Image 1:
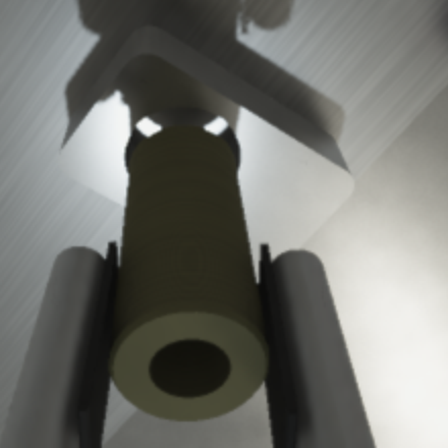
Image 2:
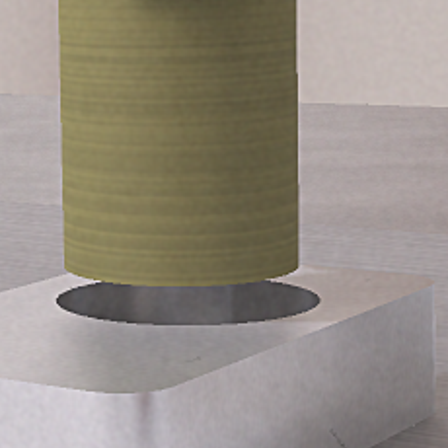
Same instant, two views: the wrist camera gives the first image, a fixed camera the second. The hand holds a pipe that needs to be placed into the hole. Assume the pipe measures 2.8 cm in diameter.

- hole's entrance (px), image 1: [182, 158]
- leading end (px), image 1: [182, 170]
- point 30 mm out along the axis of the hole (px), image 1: [185, 250]
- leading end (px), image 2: [180, 264]
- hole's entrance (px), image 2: [186, 298]
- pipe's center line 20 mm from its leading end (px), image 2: [177, 99]
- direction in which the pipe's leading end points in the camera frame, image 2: [0.03, 0.99, 0.11]
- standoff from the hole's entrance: 4.2 mm
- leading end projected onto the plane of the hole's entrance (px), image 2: [181, 298]
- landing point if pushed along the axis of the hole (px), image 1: [182, 160]

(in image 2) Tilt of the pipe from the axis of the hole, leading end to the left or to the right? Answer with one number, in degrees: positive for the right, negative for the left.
0

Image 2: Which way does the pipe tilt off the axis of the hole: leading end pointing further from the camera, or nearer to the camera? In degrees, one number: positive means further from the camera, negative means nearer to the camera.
0

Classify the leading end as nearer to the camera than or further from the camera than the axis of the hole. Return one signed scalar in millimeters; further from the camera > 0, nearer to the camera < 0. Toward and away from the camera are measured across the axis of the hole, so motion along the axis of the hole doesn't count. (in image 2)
0.0
